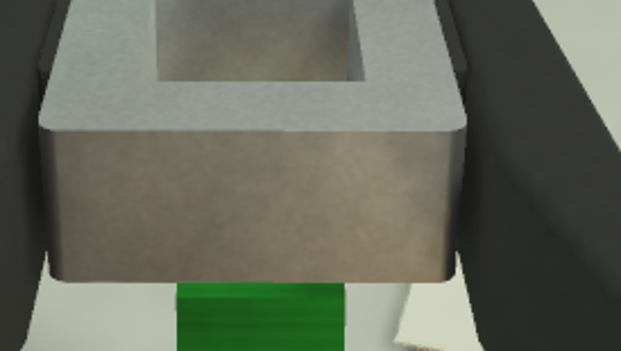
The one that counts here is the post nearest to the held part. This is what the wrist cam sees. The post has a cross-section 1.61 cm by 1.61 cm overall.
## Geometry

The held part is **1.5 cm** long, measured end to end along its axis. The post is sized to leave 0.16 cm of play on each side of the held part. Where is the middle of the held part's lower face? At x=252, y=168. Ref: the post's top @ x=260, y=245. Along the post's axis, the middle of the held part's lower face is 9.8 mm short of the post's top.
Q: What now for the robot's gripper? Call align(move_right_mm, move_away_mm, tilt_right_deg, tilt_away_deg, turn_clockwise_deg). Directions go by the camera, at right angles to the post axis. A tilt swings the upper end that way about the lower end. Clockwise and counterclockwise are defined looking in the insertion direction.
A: align(0.8, 1.1, 0, 0, 0)
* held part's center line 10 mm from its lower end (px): x=252, y=78
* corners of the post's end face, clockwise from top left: x=183, y=198, x=336, y=198, x=346, y=298, x=175, y=298
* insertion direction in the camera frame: [0.00, 0.92, 0.39]
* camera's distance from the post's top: 13.7 cm
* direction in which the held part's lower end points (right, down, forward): [0.00, 0.92, 0.39]
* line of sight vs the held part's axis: 56°
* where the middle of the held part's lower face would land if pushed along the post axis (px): x=252, y=252
